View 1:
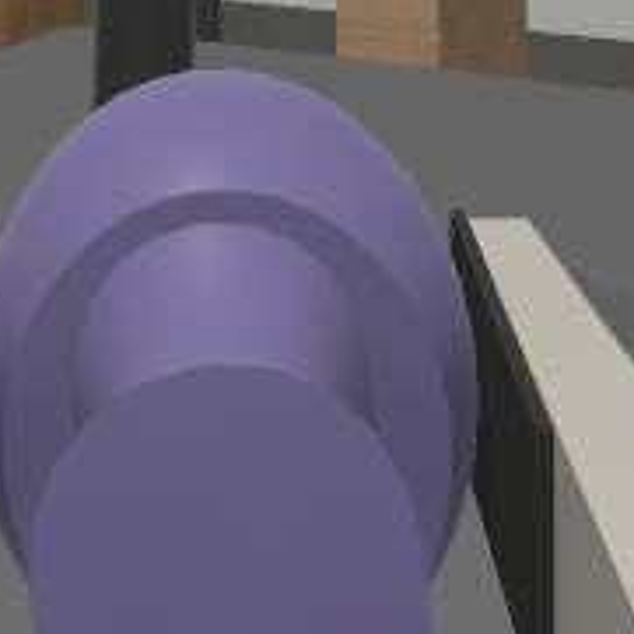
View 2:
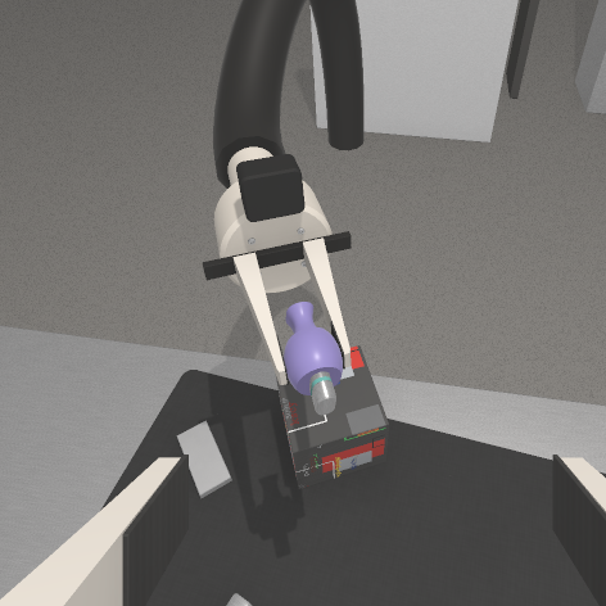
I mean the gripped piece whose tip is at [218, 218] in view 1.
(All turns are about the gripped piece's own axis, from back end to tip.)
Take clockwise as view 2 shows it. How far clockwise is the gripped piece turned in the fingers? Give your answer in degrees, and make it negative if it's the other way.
7
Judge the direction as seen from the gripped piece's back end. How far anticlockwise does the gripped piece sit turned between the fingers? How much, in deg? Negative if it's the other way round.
7
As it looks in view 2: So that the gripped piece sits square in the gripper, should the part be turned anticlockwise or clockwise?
anticlockwise
